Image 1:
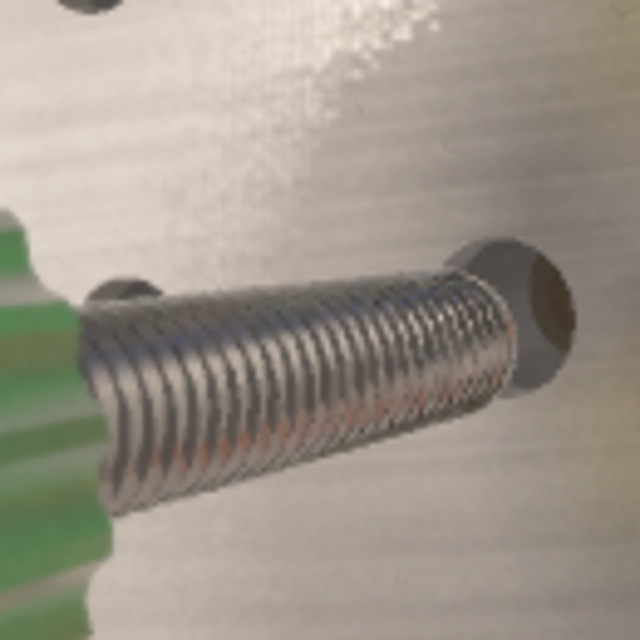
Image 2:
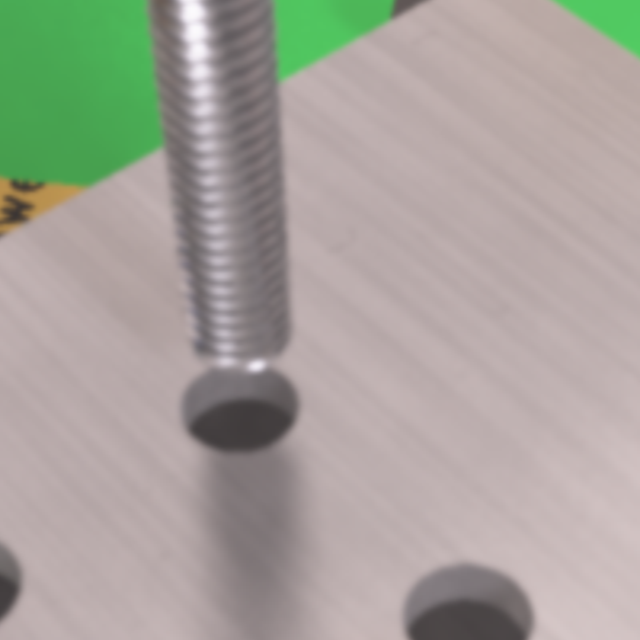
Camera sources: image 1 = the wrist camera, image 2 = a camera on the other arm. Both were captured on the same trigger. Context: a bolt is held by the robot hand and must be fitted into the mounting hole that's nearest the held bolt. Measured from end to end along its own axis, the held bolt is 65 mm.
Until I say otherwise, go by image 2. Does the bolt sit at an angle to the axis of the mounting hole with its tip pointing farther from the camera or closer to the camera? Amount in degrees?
farther, 2°
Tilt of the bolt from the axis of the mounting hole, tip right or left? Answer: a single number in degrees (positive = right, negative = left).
0
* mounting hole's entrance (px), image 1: (500,318)
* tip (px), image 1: (452,342)
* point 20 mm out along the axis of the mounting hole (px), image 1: (387,348)
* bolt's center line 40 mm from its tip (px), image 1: (113,408)
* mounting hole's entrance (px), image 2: (239,406)
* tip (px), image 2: (239,334)
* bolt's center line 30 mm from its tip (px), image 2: (218,88)
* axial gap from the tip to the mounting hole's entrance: 9.5 mm
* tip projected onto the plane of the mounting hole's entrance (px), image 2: (245,402)
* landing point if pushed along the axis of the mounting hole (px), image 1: (502,328)
